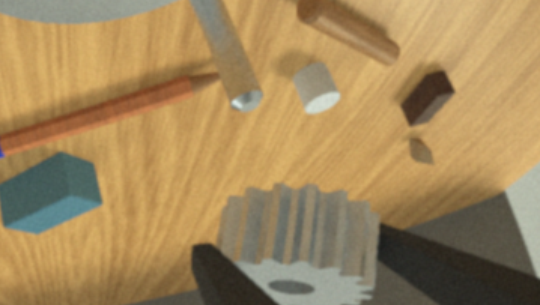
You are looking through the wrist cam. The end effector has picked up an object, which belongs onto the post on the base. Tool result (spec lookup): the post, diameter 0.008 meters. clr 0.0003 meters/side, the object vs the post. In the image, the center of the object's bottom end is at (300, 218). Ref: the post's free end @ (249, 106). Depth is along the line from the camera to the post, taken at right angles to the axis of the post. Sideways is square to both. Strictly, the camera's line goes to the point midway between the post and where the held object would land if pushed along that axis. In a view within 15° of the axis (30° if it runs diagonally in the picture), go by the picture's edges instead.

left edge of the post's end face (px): (240, 110)
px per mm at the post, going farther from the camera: 1.8
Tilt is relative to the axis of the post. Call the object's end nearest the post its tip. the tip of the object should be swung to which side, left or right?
left
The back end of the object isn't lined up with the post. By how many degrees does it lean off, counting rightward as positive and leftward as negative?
-24°
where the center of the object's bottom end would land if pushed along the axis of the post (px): (246, 72)
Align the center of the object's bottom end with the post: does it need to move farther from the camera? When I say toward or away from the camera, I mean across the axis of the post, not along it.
yes
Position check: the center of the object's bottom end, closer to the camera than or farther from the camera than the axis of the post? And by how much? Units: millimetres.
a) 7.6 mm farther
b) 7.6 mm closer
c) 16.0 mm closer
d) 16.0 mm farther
c
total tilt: 26°
